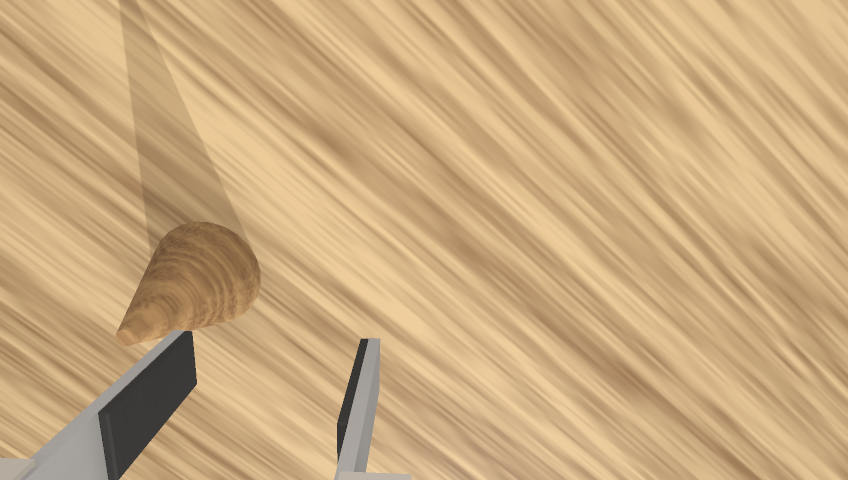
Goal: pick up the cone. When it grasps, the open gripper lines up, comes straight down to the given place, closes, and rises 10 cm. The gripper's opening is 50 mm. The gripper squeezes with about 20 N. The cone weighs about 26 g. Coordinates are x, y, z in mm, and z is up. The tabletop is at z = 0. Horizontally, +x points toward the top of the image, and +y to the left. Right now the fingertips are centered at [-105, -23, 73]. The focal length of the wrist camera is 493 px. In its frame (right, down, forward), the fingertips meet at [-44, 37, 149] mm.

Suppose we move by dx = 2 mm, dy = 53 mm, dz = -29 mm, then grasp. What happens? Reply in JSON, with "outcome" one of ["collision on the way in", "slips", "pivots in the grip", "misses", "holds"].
{"outcome": "holds"}
